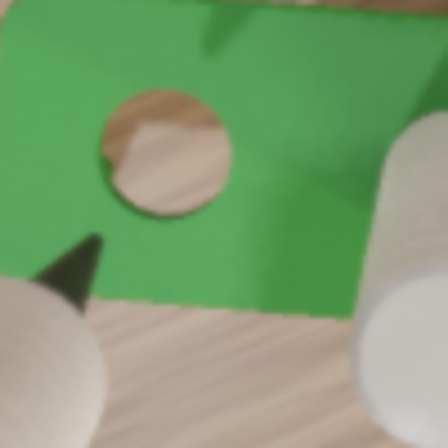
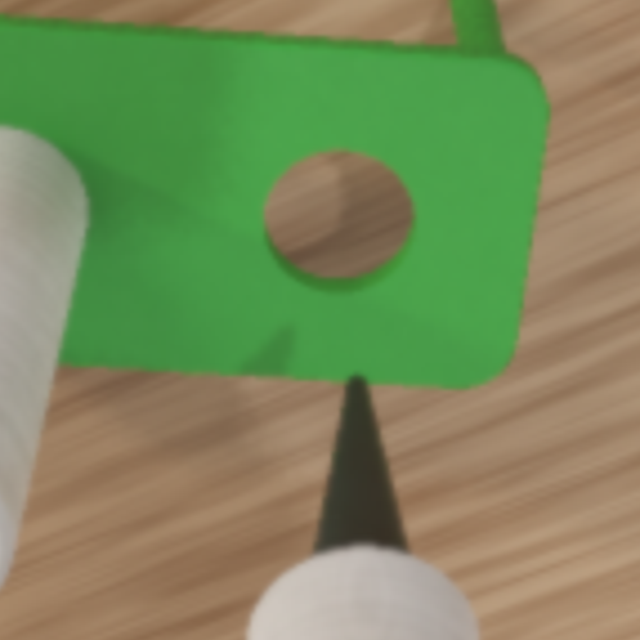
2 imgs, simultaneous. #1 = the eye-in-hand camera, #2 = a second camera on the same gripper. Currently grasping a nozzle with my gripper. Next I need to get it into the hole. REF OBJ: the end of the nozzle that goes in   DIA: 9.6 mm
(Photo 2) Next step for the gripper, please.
It's lined up and straight, so push it straight in.
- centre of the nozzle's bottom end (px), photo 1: [94, 242]
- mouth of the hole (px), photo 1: [163, 155]
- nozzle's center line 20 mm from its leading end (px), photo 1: [50, 305]
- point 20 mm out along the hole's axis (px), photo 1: [132, 198]
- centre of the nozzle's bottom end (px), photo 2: [356, 384]
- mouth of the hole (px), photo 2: [339, 223]
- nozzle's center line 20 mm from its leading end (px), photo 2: [359, 506]
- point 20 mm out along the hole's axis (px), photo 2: [341, 313]
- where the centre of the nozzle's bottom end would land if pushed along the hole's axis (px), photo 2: [350, 218]
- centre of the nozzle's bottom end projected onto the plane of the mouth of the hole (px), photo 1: [153, 160]
